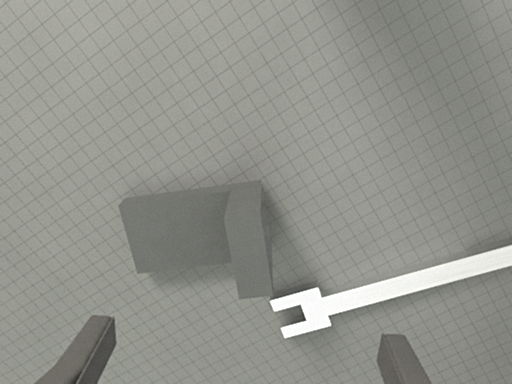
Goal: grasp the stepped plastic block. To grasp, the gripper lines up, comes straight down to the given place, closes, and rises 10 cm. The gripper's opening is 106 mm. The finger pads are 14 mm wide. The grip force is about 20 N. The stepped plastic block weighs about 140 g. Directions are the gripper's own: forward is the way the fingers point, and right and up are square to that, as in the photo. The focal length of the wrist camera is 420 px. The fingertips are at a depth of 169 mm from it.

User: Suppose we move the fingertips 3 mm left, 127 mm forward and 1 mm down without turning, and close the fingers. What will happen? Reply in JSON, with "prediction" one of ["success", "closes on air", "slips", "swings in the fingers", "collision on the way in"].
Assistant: {"prediction": "success"}

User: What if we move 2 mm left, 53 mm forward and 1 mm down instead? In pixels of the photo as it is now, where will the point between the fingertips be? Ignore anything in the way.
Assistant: (247, 272)

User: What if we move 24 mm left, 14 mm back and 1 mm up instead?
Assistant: (180, 357)

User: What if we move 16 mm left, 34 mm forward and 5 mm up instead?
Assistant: (217, 280)

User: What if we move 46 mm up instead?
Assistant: (253, 235)

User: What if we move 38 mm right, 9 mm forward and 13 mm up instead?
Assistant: (341, 303)

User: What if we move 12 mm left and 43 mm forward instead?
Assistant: (226, 278)

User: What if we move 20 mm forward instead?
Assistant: (249, 308)
